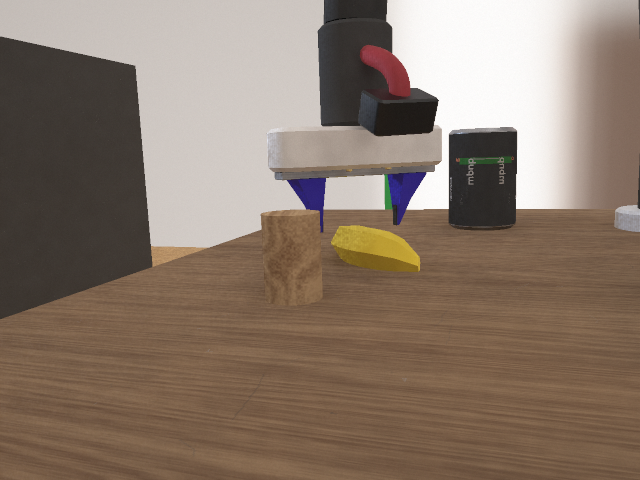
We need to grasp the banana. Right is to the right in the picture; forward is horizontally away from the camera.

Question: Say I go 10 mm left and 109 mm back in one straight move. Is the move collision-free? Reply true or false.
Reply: false
